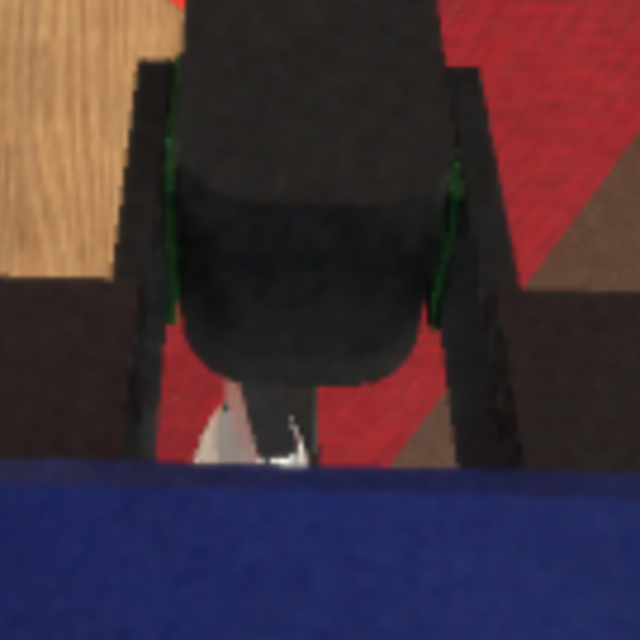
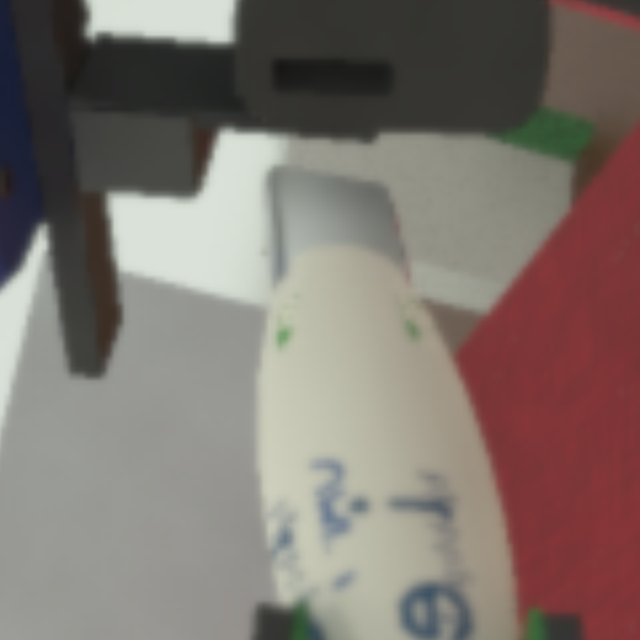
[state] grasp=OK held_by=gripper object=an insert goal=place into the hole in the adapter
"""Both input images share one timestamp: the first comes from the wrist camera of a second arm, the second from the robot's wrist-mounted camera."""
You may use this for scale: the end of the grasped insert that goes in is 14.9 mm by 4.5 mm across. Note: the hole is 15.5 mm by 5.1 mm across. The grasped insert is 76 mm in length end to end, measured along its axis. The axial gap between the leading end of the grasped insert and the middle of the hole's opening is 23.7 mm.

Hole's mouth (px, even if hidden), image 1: [268, 265]
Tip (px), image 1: [262, 393]
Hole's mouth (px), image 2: [333, 77]
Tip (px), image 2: [325, 189]
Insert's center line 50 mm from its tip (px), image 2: [386, 524]
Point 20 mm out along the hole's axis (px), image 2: [327, 170]
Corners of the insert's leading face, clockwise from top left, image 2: [270, 163], [390, 185], [378, 215], [260, 193]
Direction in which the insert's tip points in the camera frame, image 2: [-0.14, -0.72, 0.68]
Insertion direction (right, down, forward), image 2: [0.01, -0.71, 0.70]
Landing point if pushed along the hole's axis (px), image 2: [332, 77]
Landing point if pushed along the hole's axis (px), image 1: [268, 266]

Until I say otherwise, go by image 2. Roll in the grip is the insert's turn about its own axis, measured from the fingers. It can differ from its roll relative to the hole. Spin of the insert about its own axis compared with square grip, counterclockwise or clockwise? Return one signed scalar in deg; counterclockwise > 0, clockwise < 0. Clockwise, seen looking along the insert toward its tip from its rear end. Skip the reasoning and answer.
-16

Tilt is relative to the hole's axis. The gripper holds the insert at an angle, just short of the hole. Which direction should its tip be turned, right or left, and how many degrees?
Right, 8 degrees

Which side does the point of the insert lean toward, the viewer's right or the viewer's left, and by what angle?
The viewer's left, 8°

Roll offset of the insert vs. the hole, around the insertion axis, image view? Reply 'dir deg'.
cw 16

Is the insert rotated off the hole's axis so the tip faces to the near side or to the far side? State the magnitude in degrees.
0°

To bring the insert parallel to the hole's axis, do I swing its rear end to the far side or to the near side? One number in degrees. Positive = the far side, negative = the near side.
0

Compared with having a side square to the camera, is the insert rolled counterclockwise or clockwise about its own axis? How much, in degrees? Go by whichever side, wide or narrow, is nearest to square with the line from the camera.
Clockwise, 25°

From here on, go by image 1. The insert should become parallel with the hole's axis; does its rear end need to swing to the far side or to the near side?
Near side

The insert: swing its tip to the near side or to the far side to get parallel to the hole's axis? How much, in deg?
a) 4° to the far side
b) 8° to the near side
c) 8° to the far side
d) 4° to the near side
c
